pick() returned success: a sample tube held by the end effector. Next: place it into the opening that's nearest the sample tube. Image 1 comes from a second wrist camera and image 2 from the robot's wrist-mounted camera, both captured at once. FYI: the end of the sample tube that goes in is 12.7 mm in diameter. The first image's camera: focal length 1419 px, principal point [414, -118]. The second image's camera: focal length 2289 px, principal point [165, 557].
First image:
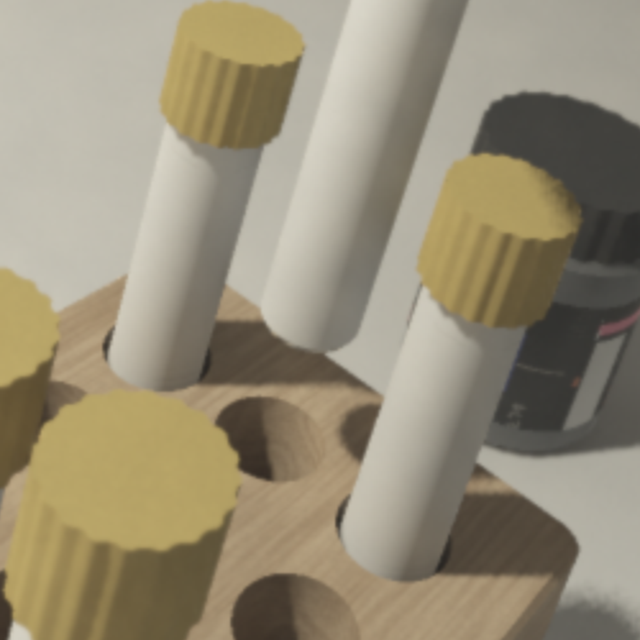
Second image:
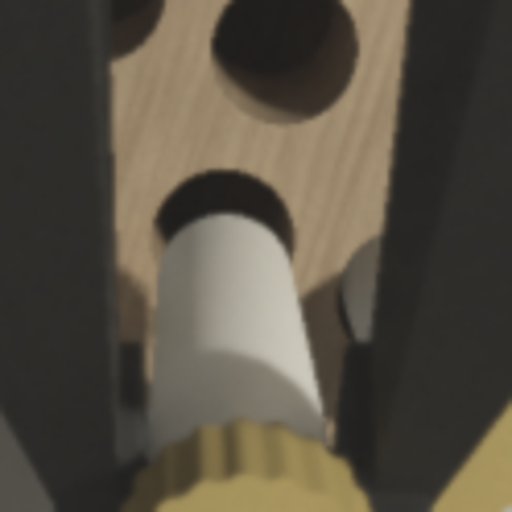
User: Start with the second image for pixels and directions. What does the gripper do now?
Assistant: It's lined up and straight, so slide it straight in.
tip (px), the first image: [308, 320]
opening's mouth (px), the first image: [270, 437]
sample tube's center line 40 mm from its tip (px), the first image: [395, 45]
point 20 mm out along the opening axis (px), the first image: [308, 314]
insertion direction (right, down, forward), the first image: [-0.27, 0.90, 0.34]
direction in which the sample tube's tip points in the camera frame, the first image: [-0.28, 0.90, 0.34]
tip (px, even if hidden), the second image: [224, 280]
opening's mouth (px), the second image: [223, 240]
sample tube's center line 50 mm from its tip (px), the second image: [235, 419]
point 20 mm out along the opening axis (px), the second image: [227, 281]
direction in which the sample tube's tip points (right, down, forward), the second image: [0.01, -0.32, 0.95]
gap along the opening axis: 19 mm
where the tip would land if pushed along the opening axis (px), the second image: [220, 240]
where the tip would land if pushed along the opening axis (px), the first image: [272, 438]
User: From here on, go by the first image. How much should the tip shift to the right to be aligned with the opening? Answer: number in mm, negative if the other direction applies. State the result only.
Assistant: 0
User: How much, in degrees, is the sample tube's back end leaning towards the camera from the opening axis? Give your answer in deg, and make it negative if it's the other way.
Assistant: +0.3
